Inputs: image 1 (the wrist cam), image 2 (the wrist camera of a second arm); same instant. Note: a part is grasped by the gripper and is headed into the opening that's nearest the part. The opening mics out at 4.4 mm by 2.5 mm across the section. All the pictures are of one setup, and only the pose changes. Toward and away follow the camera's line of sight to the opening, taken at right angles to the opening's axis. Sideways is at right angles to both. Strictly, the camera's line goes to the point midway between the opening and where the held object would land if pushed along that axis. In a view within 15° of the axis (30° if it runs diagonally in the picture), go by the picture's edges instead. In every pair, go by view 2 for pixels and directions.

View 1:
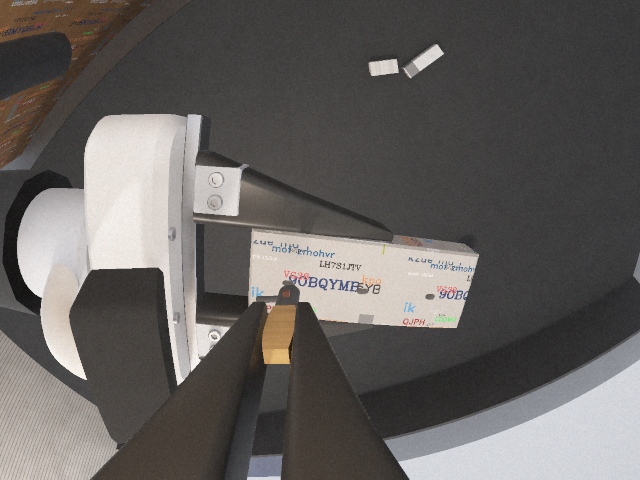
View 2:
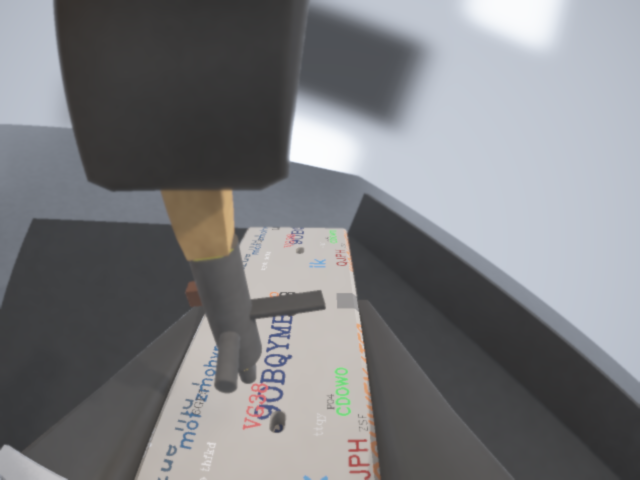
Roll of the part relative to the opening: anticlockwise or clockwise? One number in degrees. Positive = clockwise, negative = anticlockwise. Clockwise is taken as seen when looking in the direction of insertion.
-10
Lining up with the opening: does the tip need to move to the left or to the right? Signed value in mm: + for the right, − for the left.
2.8
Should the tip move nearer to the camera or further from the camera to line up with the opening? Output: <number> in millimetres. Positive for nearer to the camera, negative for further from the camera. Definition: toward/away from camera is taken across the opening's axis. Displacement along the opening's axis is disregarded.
2.3
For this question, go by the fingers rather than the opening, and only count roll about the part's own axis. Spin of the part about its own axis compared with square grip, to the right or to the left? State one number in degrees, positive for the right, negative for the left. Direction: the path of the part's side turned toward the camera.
3
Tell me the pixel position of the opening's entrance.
[277, 421]
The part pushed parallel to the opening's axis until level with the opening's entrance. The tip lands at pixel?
[257, 412]
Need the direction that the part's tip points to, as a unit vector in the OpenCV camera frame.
[0.07, 0.90, 0.44]
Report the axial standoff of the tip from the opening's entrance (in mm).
10.4 mm

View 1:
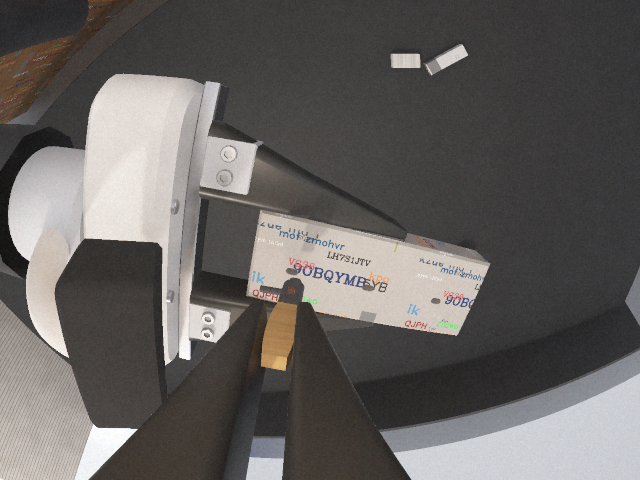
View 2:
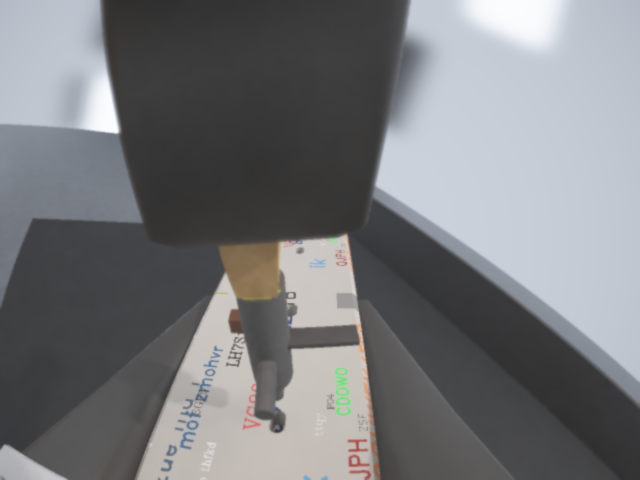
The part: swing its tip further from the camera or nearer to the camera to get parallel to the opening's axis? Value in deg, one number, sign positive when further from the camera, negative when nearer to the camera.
-2
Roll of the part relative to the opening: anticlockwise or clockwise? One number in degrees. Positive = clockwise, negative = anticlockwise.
-5
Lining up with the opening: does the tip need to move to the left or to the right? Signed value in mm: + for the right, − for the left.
-0.7
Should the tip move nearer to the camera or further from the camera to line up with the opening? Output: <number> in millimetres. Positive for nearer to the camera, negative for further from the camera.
1.8
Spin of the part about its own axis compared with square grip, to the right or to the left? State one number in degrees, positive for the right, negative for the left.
-9
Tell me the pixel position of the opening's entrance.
[277, 421]
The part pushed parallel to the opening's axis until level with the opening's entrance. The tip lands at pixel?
[279, 411]
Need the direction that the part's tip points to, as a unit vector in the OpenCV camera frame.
[0.01, 0.88, 0.47]
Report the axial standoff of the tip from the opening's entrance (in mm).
6.1 mm

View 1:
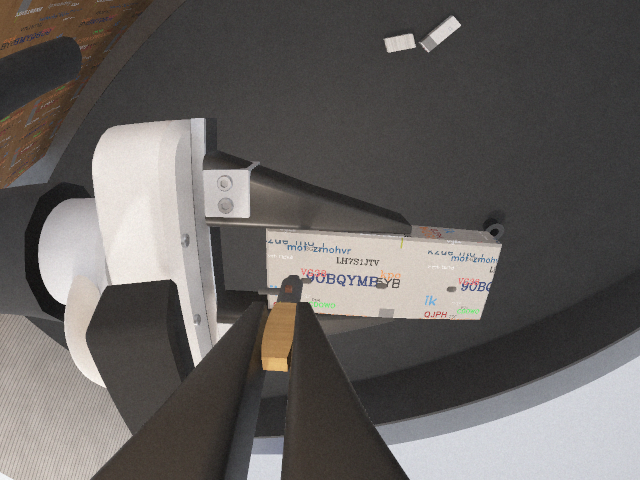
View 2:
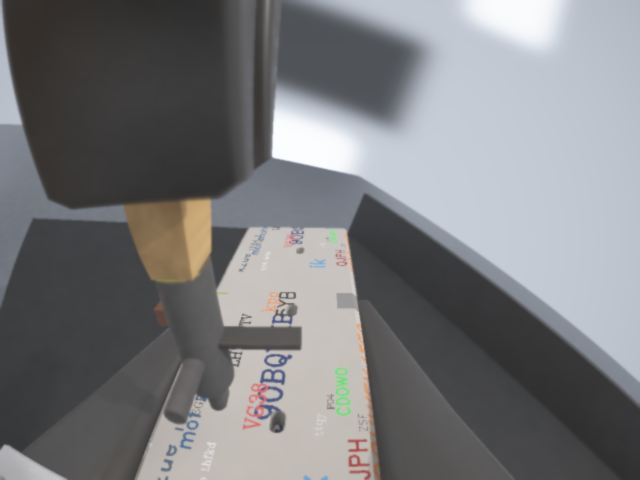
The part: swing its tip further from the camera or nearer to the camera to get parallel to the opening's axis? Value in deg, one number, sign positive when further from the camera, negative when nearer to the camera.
3
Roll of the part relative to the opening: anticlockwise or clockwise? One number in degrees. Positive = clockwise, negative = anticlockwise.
-2
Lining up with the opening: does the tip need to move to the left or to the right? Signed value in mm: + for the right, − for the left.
7.3
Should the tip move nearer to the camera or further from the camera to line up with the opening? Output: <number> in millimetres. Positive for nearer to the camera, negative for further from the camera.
-0.8
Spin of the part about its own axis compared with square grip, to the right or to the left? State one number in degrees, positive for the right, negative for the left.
0
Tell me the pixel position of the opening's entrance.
[277, 421]
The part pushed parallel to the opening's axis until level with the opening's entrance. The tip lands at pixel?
[233, 434]
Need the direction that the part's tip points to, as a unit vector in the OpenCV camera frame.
[0.01, 0.92, 0.40]
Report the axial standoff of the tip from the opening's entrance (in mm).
10.0 mm

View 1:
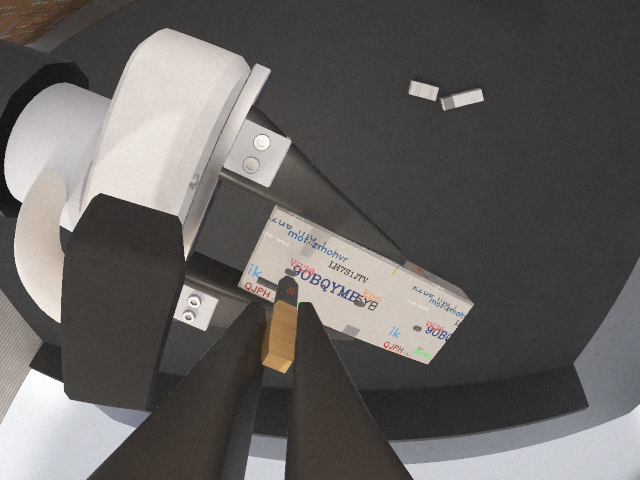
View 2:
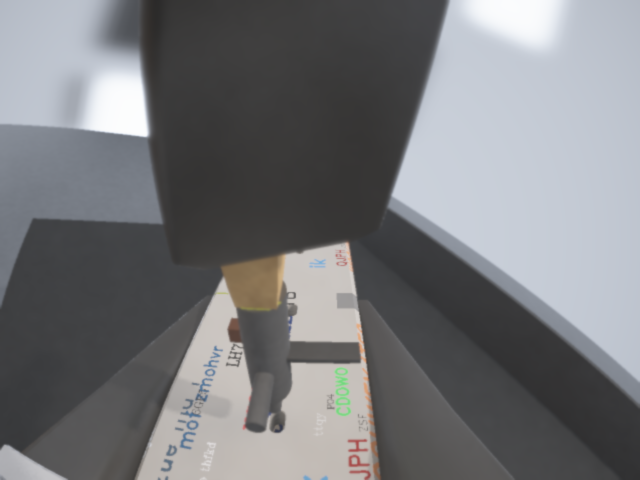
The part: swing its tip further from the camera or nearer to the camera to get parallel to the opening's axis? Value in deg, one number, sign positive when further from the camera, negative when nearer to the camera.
0
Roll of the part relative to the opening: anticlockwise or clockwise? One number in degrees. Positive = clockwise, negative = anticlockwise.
0
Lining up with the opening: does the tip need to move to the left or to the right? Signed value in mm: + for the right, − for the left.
-0.1
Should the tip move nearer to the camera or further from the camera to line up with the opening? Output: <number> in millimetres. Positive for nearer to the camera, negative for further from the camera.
0.0
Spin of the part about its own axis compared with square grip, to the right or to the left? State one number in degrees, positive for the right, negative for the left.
-27
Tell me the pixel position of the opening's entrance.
[277, 421]
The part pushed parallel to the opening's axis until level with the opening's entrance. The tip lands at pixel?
[277, 421]
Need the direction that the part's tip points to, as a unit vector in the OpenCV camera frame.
[-0.02, 0.90, 0.43]
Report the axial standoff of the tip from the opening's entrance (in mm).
5.5 mm
